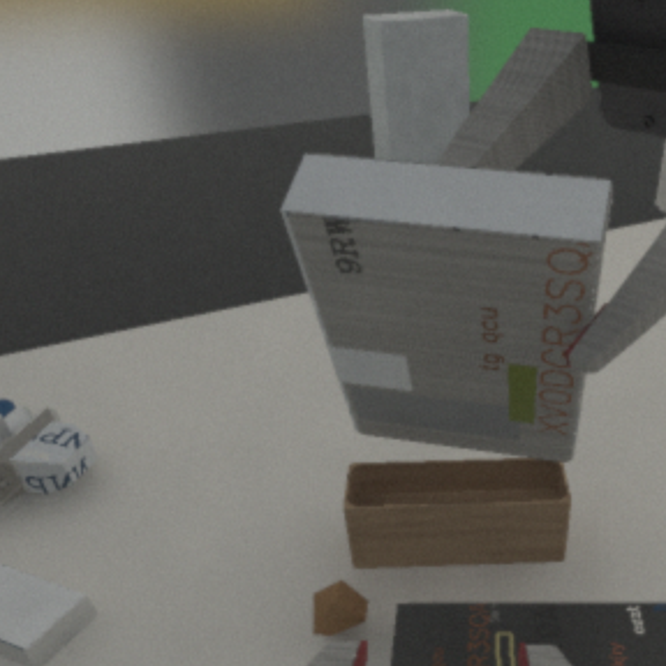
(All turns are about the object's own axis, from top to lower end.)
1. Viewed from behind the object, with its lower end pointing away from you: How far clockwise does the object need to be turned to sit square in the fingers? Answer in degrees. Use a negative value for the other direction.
27

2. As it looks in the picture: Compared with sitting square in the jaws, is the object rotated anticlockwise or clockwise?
Anticlockwise

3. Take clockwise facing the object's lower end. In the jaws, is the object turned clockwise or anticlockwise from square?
Clockwise

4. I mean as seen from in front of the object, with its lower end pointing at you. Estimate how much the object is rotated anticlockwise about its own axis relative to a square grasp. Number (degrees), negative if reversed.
-27
